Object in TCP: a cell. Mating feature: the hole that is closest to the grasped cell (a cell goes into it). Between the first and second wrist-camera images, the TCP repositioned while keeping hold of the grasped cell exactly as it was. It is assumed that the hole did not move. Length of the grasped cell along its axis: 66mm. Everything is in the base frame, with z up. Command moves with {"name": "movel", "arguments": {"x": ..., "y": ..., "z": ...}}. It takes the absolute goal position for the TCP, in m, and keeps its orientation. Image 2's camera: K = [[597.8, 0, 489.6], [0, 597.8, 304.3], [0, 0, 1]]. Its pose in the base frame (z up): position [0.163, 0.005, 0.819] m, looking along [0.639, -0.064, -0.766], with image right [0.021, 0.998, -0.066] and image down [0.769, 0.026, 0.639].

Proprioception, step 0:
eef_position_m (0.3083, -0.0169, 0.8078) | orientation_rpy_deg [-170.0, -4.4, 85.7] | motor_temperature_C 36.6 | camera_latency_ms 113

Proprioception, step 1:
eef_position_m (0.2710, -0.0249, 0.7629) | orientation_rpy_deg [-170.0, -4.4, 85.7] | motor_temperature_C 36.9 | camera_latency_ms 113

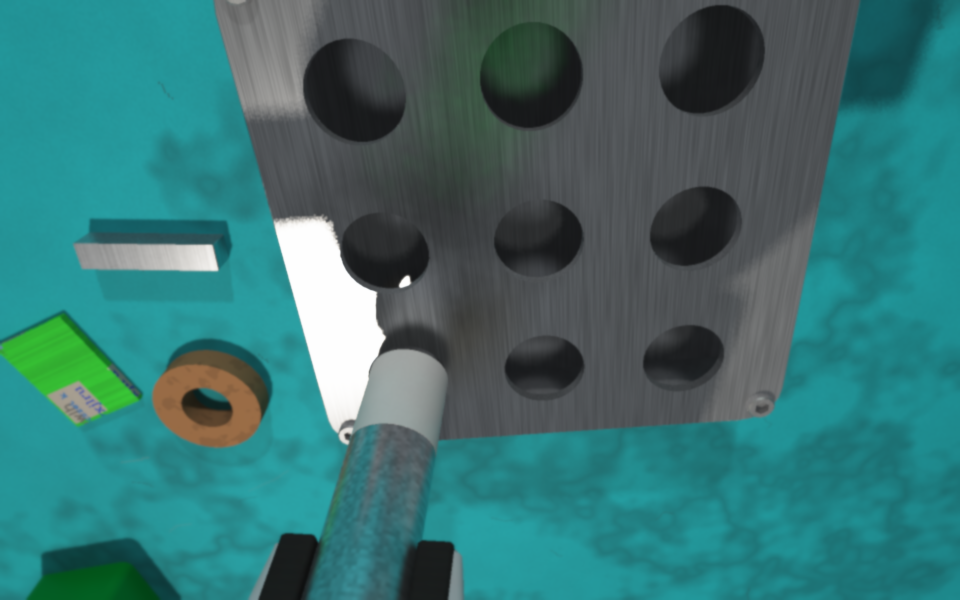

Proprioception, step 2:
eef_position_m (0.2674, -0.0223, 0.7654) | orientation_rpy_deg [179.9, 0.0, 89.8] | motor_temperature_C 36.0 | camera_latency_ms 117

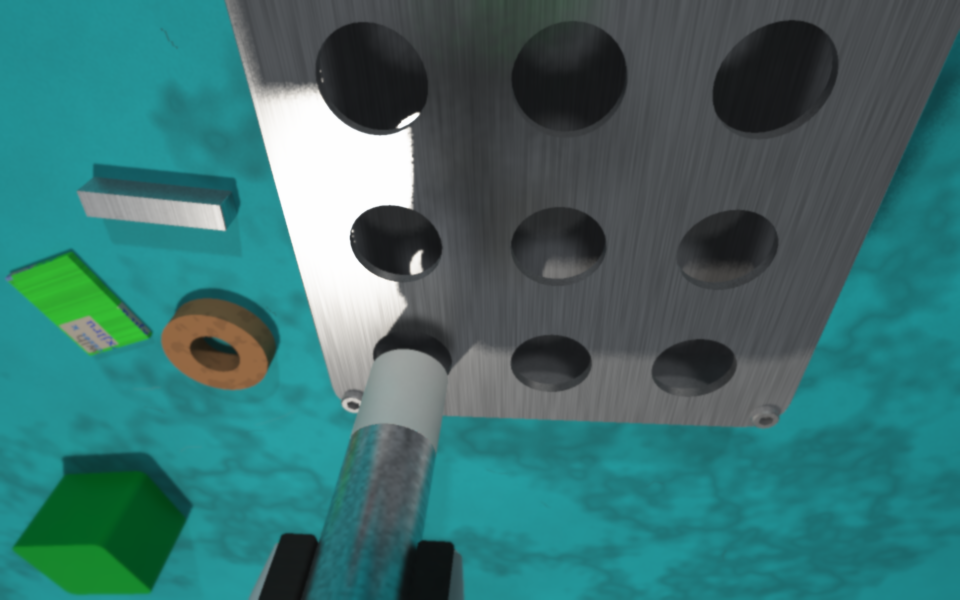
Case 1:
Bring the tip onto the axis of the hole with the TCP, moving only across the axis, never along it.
{"name": "movel", "arguments": {"x": 0.2674, "y": -0.0225, "z": 0.7654}}

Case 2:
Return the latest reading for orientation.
[179.9, 0.0, 89.8]

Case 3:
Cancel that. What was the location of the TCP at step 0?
(0.3083, -0.0169, 0.8078)

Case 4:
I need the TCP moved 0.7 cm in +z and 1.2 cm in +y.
{"name": "movel", "arguments": {"x": 0.2674, "y": -0.0103, "z": 0.7724}}
